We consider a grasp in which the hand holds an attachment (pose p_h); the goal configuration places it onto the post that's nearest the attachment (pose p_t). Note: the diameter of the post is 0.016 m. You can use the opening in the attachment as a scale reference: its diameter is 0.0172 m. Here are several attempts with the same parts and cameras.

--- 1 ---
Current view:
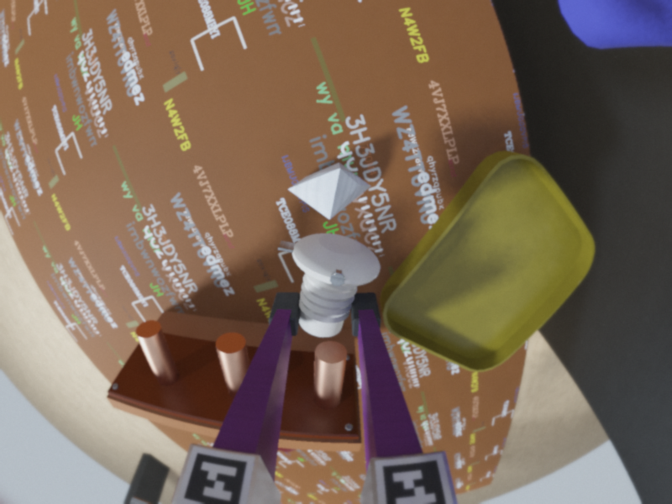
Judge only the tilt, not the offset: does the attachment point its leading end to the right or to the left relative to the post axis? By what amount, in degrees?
left, 9 deg
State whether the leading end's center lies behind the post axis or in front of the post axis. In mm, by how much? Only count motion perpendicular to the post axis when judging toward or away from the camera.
behind, 1.2 mm
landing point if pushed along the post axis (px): (318, 349)
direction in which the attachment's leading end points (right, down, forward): [-0.22, 0.88, 0.43]

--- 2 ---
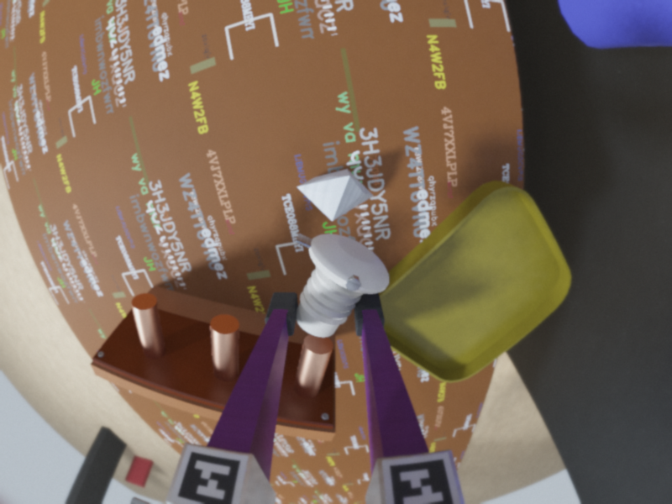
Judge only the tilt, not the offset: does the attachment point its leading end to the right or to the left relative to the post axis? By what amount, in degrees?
left, 13 deg
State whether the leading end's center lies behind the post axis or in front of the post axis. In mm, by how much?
in front, 9.6 mm
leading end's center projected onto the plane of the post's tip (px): (307, 353)
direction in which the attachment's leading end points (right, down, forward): [-0.44, 0.81, 0.40]

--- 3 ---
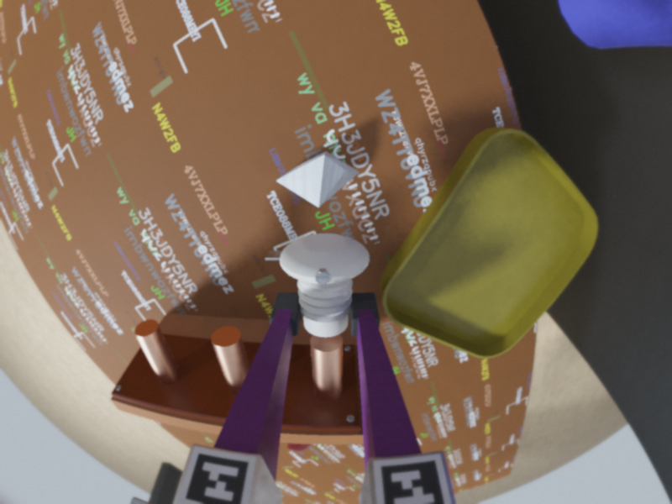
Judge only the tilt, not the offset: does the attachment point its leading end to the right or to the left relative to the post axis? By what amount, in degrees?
0 deg
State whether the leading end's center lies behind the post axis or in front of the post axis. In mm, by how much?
0.0 mm
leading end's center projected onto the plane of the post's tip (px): (326, 340)
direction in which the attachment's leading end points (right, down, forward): [0.00, 0.90, 0.44]

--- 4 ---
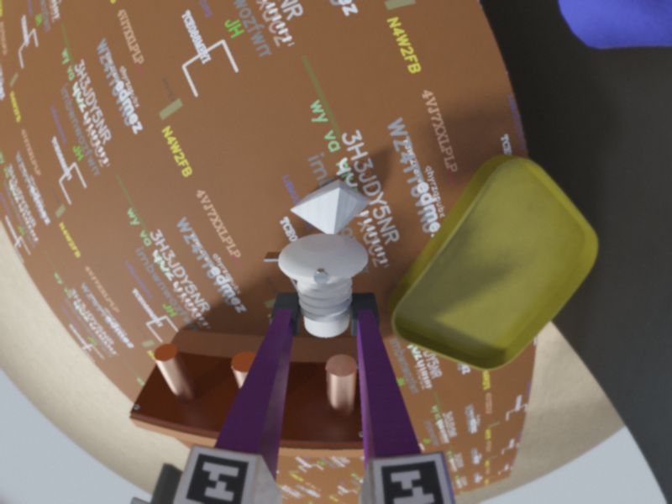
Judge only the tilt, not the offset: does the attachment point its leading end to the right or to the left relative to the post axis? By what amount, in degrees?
right, 2 deg
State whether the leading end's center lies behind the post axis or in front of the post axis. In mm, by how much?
behind, 1.2 mm
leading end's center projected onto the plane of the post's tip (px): (328, 363)
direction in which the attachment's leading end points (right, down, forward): [0.03, 0.90, 0.44]

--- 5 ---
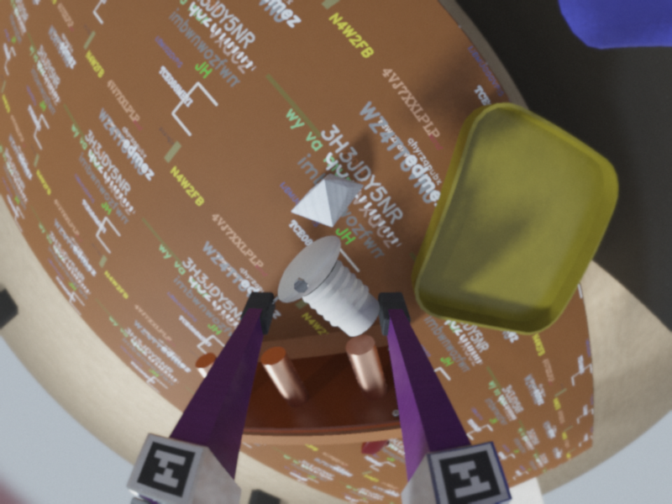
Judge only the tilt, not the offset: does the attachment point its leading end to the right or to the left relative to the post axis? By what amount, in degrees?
right, 28 deg
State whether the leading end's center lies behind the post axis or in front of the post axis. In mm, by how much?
in front, 11.2 mm
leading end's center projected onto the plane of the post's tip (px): (374, 355)
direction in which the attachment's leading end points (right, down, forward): [0.70, 0.68, 0.21]

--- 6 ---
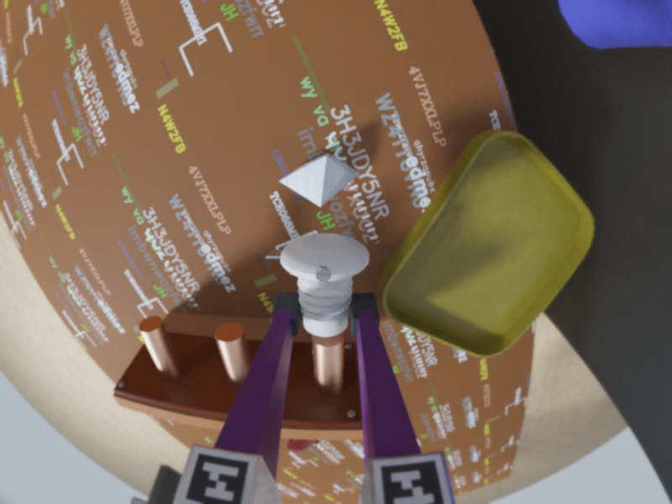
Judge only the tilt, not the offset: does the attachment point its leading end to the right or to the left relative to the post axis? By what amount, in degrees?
0 deg
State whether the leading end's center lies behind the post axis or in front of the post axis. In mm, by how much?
in front, 4.4 mm
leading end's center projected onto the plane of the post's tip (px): (326, 341)
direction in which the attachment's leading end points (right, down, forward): [-0.01, 0.91, 0.41]

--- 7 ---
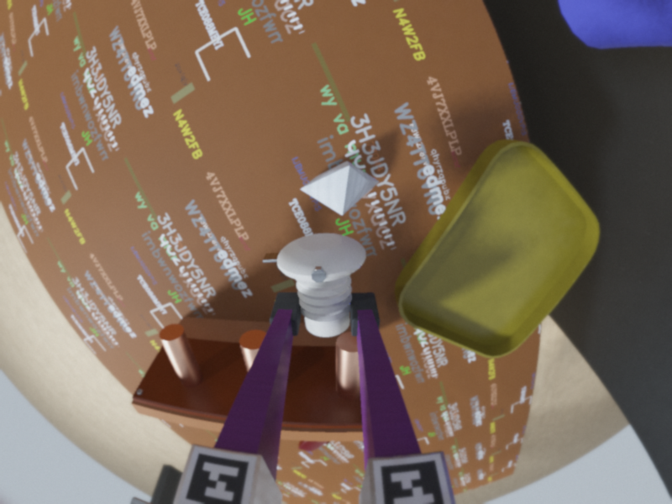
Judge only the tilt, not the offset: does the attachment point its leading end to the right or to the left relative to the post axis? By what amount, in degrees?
right, 4 deg
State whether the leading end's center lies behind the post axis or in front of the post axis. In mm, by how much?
in front, 6.3 mm
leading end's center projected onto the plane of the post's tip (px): (328, 349)
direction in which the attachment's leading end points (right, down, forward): [0.06, 0.91, 0.42]

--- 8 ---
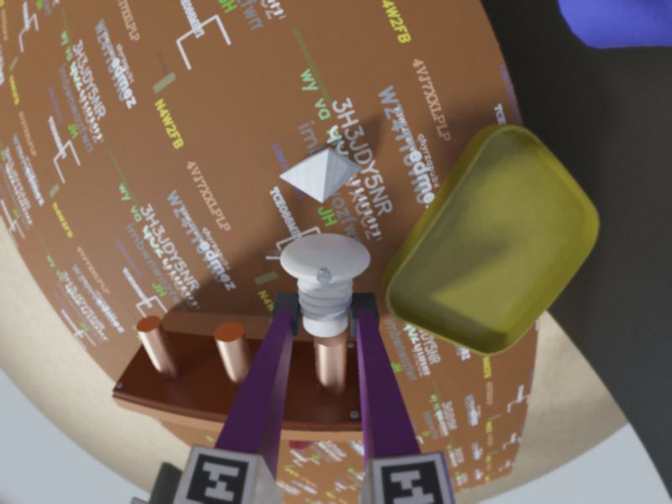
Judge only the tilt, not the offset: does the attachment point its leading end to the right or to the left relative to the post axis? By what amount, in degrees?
left, 1 deg
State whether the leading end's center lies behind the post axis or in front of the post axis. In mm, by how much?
in front, 1.0 mm
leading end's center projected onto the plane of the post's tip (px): (325, 337)
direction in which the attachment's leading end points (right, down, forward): [-0.01, 0.90, 0.43]
